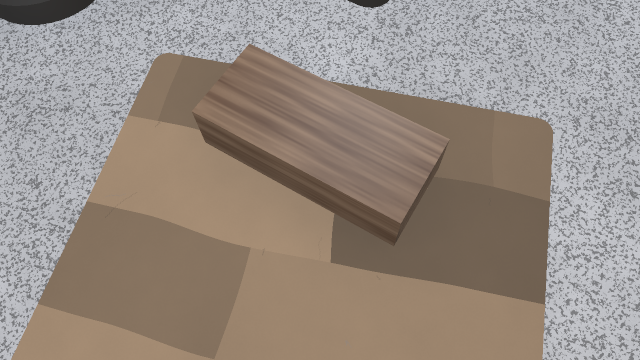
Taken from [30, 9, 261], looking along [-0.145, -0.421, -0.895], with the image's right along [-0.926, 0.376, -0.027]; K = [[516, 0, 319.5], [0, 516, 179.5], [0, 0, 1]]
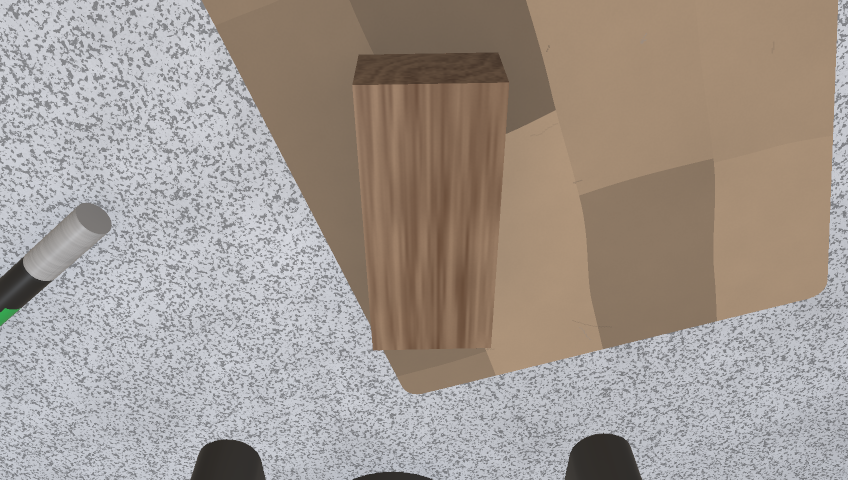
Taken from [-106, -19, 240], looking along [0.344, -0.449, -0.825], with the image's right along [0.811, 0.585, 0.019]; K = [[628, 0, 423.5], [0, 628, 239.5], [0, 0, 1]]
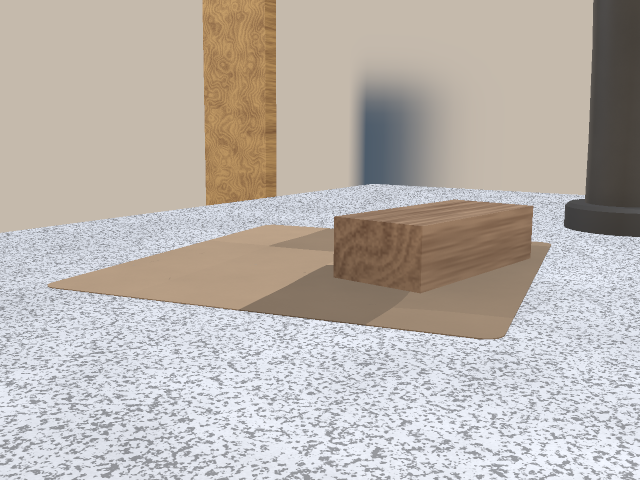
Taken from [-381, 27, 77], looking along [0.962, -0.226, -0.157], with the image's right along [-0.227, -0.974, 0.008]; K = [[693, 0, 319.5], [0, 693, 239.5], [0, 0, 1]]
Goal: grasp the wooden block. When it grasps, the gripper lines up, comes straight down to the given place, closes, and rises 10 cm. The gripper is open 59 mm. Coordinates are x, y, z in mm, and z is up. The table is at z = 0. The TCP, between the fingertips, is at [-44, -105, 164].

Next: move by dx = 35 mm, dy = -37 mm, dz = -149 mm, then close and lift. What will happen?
It's held firmly, and lifts cleanly.
